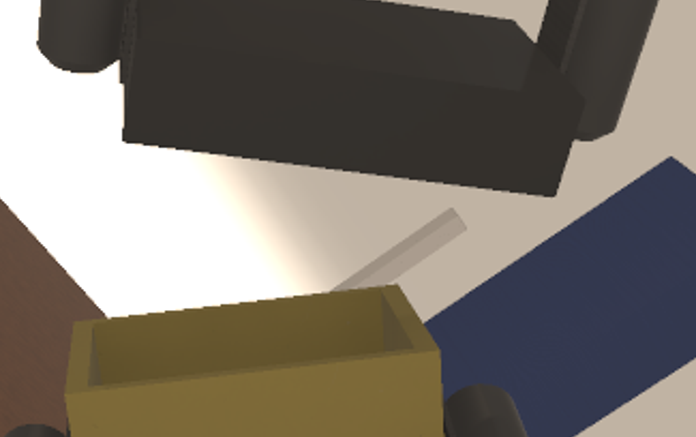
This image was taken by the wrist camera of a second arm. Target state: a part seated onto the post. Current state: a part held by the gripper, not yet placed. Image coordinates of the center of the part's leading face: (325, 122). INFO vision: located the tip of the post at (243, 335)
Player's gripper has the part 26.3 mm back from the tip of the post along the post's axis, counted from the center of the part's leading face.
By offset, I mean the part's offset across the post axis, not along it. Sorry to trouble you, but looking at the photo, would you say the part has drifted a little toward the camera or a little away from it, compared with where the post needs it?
away
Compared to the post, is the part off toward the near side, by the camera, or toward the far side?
Toward the far side, 4.1 mm.
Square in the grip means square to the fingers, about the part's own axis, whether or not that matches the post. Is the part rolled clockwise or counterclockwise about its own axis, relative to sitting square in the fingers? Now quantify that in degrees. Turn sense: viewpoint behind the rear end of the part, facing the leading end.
0°
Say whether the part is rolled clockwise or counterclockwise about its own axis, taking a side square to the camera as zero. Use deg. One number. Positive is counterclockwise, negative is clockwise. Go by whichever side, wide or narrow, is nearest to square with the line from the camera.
+12
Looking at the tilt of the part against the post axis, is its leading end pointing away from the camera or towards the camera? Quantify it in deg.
9° away
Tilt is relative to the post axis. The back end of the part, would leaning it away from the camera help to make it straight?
Yes
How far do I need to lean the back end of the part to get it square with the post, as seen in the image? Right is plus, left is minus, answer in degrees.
-15°
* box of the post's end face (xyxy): [64, 283, 440, 394]
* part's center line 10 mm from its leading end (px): (341, 46)
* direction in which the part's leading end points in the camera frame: [-0.16, 0.86, 0.49]
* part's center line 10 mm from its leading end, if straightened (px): (319, 43)
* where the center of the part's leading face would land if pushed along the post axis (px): (339, 316)
